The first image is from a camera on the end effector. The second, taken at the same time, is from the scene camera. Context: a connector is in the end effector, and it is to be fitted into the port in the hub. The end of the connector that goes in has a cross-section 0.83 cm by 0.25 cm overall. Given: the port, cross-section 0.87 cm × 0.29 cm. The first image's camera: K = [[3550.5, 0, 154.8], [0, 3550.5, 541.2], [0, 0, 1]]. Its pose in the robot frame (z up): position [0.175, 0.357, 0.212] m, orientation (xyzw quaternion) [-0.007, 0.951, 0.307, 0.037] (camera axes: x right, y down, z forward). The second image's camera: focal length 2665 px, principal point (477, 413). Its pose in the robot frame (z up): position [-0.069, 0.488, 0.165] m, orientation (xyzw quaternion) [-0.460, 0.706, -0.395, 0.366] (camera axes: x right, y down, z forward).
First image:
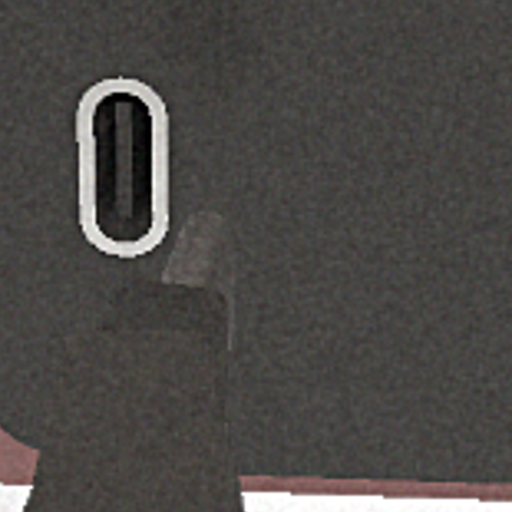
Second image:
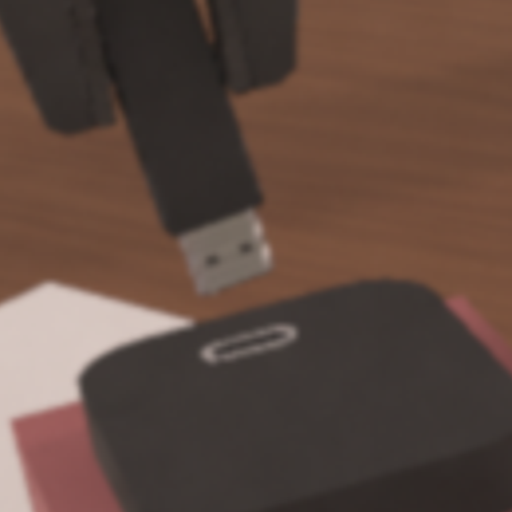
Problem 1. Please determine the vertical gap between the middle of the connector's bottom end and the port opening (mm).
9.0 mm
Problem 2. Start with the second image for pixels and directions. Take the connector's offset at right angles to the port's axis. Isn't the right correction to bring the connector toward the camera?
No
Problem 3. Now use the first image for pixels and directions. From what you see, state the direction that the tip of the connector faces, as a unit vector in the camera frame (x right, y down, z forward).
[0.24, -0.65, 0.72]
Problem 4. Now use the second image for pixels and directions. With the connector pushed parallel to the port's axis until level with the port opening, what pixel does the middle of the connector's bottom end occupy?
(254, 361)
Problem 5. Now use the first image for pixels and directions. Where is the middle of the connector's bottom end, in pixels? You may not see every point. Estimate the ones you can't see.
(209, 277)
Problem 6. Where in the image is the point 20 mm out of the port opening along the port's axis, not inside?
(87, 385)
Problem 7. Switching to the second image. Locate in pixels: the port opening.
(249, 343)
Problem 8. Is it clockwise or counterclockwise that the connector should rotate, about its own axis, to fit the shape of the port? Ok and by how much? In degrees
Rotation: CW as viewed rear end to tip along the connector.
Counterclockwise, 1 degree
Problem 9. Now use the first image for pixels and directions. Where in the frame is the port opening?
(123, 168)
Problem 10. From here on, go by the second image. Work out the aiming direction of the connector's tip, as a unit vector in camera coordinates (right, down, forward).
[0.30, 0.91, 0.28]
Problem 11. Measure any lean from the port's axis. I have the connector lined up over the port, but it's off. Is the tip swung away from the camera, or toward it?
Toward the camera.
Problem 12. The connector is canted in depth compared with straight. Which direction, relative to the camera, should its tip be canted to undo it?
Away from the camera
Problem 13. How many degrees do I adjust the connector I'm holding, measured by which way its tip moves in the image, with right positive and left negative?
-7°
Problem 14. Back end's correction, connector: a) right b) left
a
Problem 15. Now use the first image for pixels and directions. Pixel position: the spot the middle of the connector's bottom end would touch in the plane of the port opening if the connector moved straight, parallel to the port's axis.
(221, 183)
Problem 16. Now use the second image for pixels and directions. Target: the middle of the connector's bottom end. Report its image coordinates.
(237, 282)
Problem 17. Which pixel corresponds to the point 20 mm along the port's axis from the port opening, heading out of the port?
(212, 167)
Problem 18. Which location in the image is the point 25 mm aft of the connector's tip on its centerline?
(156, 51)
